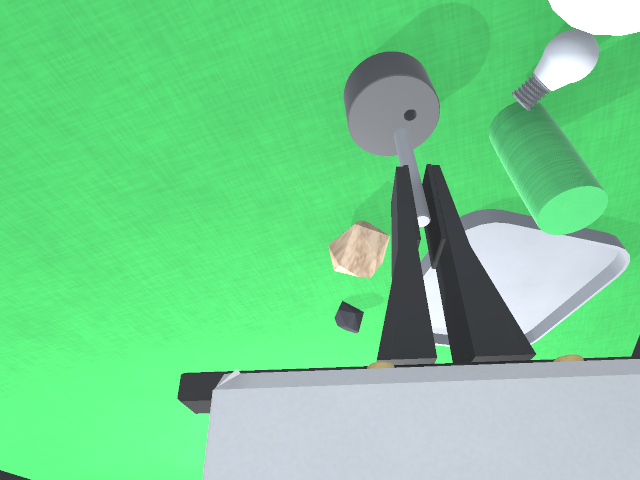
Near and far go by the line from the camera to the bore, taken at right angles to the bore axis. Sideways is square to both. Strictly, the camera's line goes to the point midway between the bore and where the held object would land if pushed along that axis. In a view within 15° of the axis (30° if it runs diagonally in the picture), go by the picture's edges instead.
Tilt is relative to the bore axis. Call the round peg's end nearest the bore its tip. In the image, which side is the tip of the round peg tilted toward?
Right
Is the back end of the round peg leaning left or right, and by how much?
Left, 2°
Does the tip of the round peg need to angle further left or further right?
Further left
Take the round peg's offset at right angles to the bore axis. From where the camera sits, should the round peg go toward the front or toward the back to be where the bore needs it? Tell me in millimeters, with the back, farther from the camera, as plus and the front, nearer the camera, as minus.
+22.8 mm
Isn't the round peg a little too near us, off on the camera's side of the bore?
Yes
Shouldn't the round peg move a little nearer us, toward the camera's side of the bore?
No
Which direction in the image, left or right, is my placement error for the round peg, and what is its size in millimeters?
Left, 5.4 mm
